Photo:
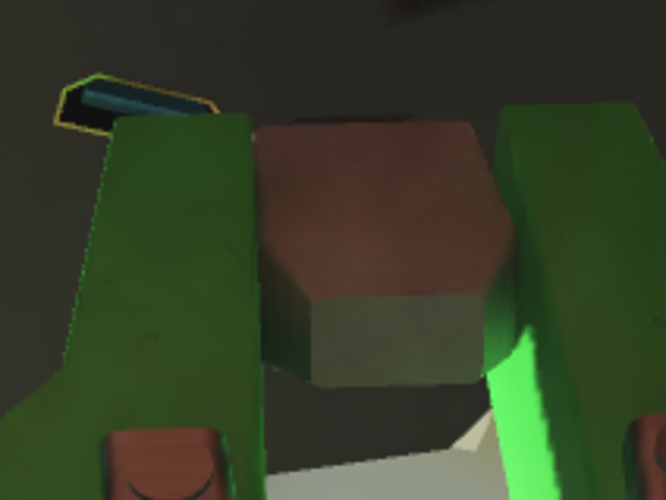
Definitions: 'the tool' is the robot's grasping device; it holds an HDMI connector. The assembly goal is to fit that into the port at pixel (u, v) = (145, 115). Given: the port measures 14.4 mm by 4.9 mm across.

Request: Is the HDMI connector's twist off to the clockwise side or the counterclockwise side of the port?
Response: counterclockwise

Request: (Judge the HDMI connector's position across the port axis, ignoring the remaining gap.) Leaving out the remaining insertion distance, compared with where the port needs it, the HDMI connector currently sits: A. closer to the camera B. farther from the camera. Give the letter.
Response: B

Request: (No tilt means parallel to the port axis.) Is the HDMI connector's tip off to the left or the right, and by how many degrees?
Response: The right, 5°

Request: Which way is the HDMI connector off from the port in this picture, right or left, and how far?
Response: Right, 17 mm

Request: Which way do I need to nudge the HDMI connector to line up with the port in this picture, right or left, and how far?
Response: Left, 17 mm

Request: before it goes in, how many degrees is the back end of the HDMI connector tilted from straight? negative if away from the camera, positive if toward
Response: +7°
